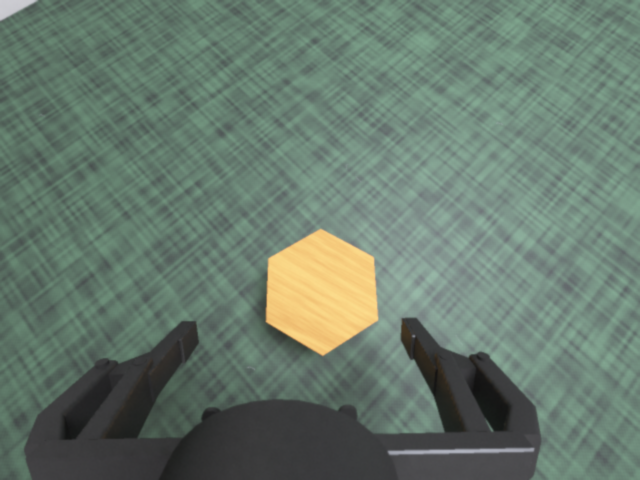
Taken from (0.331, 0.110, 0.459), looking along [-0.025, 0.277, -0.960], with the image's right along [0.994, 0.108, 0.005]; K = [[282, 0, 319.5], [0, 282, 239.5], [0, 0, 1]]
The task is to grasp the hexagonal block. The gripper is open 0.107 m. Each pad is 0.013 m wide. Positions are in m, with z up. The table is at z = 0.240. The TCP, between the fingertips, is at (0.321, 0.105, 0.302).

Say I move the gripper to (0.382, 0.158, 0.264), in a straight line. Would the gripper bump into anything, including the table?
Yes.

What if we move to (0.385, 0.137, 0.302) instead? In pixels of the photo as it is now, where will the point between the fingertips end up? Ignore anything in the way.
(420, 281)

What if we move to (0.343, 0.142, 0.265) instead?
(341, 276)

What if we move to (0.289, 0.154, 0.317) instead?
(249, 226)

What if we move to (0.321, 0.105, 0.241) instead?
(305, 327)
